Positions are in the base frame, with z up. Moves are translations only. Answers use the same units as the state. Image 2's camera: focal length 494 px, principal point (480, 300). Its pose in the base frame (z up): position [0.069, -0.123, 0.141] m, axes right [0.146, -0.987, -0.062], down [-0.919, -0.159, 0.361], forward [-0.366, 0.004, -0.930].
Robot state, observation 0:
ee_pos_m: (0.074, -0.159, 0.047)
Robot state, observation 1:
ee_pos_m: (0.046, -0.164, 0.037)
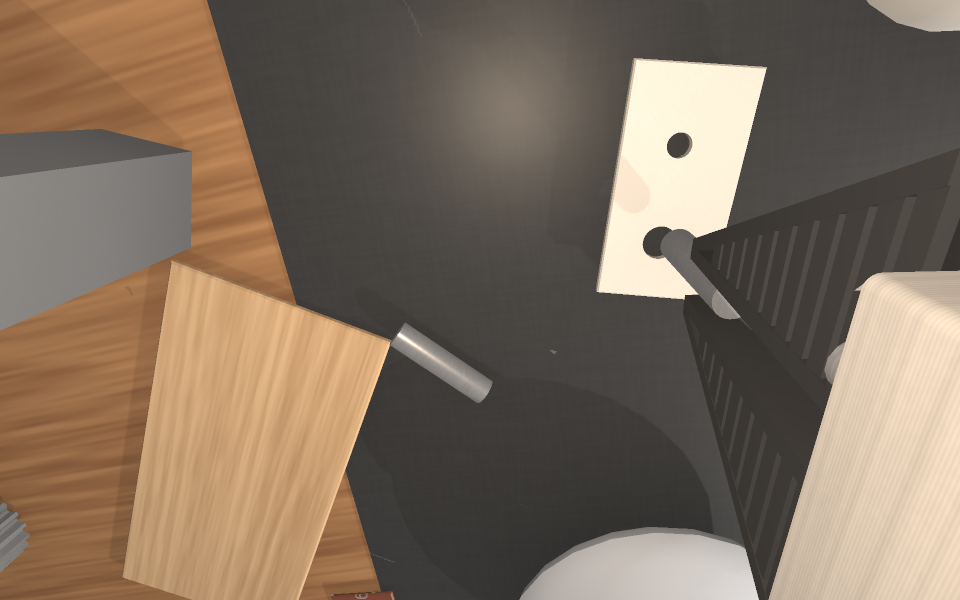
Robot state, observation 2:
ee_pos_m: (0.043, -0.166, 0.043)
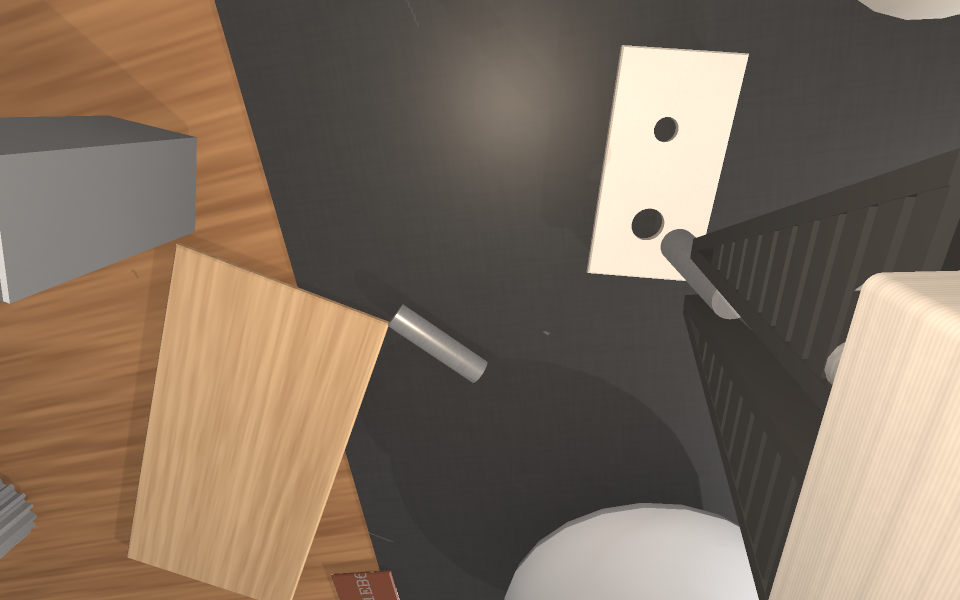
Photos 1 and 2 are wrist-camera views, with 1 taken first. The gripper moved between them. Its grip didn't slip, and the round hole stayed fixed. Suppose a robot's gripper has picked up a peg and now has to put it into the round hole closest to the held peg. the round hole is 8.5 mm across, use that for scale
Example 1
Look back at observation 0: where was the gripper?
(0.074, -0.159, 0.047)
